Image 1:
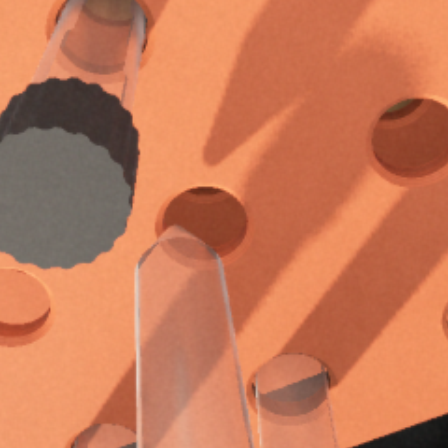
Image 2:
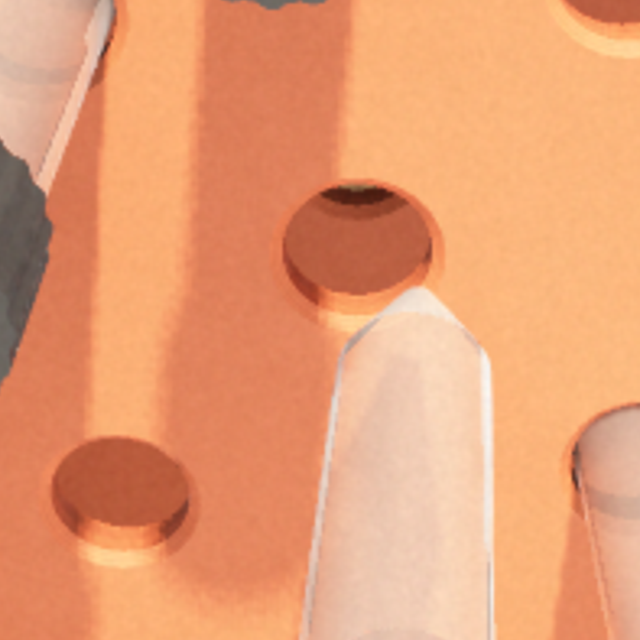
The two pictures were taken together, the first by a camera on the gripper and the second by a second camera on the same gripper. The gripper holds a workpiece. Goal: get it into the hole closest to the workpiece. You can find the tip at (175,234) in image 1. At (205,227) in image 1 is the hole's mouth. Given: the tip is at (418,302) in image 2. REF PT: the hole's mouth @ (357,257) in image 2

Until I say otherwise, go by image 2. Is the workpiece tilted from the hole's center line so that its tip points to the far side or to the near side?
Near side
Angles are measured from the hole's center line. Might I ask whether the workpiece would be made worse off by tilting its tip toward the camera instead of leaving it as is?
Yes
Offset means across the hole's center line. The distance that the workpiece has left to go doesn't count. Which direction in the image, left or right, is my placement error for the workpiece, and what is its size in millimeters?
Right, 6 mm
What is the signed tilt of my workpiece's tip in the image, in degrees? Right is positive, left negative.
4°
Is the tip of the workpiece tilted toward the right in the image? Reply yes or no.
yes
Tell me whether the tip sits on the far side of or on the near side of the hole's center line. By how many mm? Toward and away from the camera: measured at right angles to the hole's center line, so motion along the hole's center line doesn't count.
Far side, 1 mm
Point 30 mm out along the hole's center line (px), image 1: (205,333)
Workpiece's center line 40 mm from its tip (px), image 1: (190,396)
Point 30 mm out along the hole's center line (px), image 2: (357,436)
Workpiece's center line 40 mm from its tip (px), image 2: (399,597)
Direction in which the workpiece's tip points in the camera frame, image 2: [0.08, -0.44, 0.89]
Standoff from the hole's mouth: 7 mm
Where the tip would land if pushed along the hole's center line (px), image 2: (415,263)
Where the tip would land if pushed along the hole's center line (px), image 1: (176,212)
